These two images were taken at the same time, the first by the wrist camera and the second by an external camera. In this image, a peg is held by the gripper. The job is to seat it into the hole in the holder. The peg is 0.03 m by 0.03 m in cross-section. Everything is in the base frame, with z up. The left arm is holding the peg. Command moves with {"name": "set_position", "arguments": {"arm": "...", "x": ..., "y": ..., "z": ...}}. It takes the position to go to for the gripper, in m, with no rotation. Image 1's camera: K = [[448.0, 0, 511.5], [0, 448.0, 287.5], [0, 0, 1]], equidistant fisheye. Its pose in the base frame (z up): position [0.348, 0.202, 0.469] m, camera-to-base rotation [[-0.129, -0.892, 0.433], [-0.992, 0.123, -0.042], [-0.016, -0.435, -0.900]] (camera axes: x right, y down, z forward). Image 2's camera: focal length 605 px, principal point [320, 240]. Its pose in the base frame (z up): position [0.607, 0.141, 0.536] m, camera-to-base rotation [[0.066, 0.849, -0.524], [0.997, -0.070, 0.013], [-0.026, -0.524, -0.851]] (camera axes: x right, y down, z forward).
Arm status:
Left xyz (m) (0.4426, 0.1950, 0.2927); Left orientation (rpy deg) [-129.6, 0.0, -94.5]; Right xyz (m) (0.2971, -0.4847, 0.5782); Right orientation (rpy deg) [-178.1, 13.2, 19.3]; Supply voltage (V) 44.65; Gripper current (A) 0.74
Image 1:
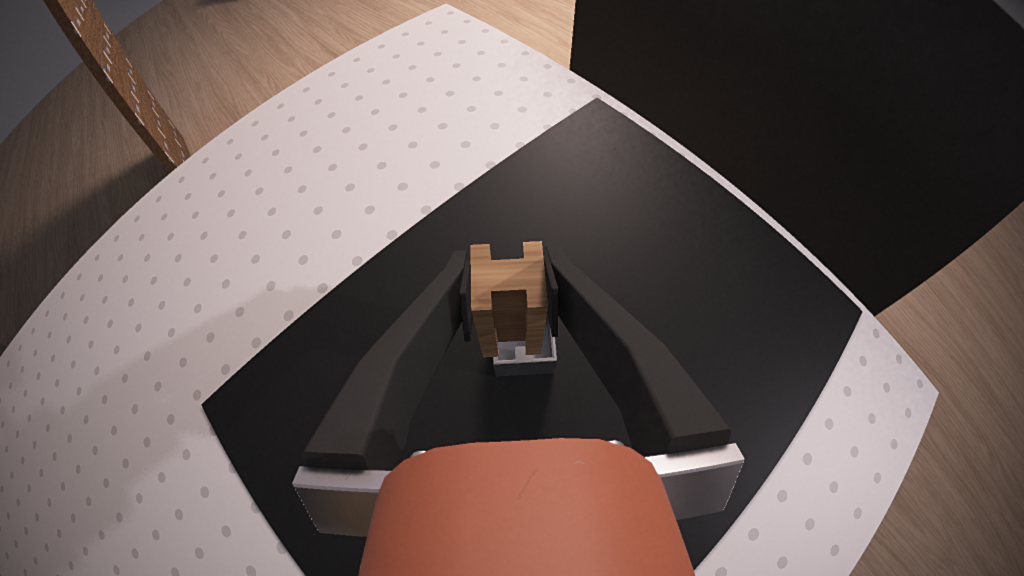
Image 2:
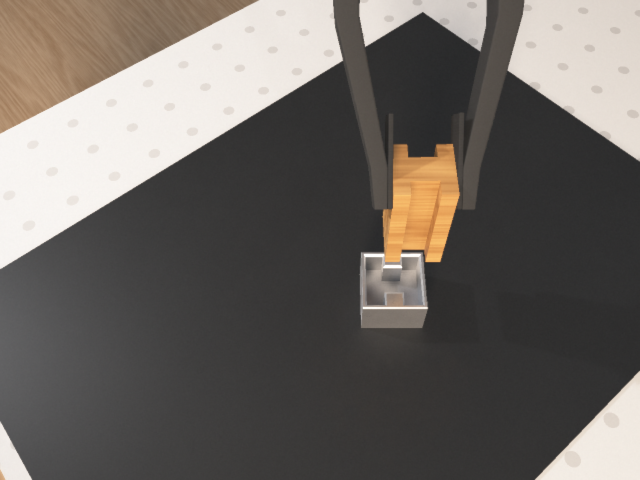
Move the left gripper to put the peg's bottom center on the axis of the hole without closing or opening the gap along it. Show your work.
Now at (0.4426, 0.1950, 0.2927)
Move by (0.0084, -0.0083, 0.0000)
x: 0.4426 + 0.0084 = 0.4510
y: 0.1950 - 0.0083 = 0.1867
z: 0.2927 + 0.0000 = 0.2927
So: {"name": "set_position", "arguments": {"arm": "left", "x": 0.4510, "y": 0.1867, "z": 0.2927}}

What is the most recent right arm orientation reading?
[-178.1, 13.2, 19.3]
